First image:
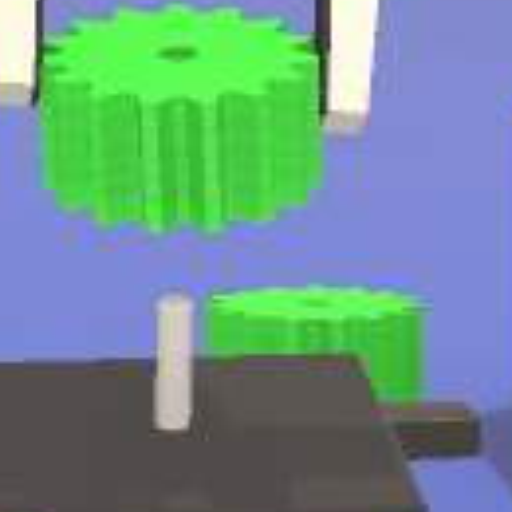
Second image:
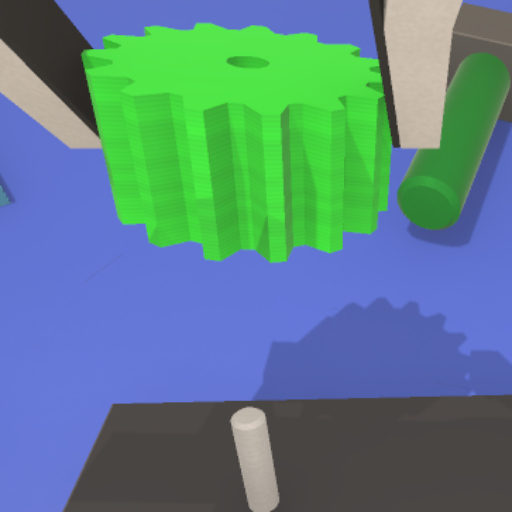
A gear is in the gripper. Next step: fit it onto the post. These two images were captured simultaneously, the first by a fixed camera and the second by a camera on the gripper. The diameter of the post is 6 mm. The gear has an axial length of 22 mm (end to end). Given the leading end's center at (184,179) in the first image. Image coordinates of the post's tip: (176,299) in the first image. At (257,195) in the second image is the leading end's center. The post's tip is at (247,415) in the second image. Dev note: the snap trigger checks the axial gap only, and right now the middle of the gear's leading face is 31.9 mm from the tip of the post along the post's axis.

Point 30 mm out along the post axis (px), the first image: (180,137)
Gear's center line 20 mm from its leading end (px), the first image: (178,63)
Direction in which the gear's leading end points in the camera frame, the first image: [-0.05, 0.85, 0.52]
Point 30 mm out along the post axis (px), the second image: (219,267)
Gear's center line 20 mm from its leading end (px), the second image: (248,73)
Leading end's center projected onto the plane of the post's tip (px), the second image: (277,343)
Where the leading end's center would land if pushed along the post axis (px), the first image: (179,355)
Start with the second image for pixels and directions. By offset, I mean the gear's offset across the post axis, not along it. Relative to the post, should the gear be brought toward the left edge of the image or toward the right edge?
It should be brought toward the left edge.
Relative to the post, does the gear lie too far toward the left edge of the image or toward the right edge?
It lies too far toward the right edge.
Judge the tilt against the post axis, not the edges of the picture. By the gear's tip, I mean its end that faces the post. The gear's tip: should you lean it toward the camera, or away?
toward
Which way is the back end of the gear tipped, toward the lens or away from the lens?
Toward the lens
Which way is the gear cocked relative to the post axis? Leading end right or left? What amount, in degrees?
Left, 3°
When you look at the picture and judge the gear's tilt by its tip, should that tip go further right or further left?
The tip should go further right.
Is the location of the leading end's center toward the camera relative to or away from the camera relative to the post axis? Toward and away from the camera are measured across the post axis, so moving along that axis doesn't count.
Away
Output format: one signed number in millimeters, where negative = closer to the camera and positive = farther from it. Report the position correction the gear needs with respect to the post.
-20.3
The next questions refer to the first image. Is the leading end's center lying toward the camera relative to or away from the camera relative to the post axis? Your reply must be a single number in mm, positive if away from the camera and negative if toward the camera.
-21.6
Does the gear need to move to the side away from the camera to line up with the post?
Yes
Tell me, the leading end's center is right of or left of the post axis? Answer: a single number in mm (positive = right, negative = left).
0.8
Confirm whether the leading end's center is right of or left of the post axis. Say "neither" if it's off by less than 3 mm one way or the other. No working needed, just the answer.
neither
